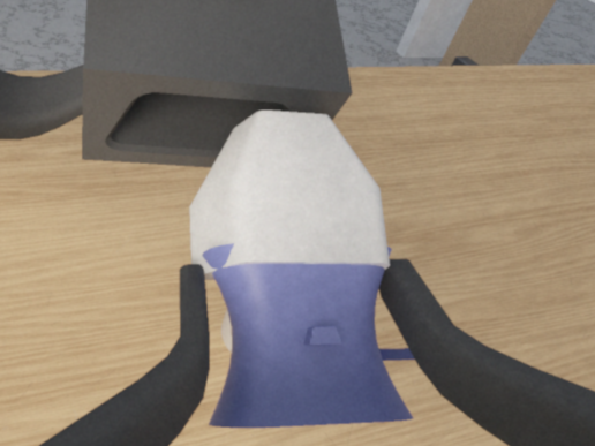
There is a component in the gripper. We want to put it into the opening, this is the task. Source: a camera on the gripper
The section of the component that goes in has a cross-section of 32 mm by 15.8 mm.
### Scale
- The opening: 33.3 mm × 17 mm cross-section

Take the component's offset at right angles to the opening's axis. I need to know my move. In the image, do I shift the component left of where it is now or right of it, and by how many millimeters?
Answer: Left of it, 14.1 mm
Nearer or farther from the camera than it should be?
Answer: nearer
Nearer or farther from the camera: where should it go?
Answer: farther
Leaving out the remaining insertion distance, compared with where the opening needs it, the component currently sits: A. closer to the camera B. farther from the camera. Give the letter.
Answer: A
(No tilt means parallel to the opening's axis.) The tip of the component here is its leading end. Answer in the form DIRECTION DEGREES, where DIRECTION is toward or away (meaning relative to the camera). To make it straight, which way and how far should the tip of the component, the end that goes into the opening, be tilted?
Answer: away 8
